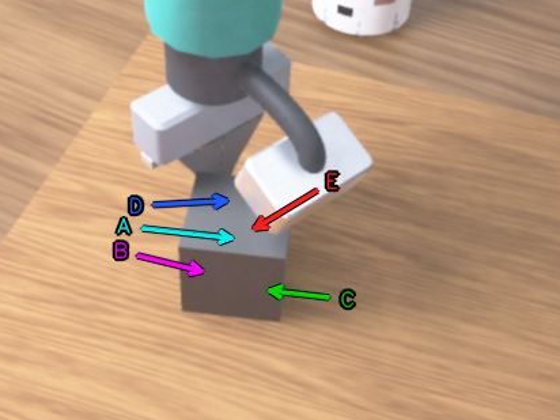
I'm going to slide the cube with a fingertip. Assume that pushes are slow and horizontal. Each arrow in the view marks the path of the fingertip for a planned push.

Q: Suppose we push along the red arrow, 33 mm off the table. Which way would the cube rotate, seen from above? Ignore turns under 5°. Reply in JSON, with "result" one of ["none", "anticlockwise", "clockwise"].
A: {"result": "none"}
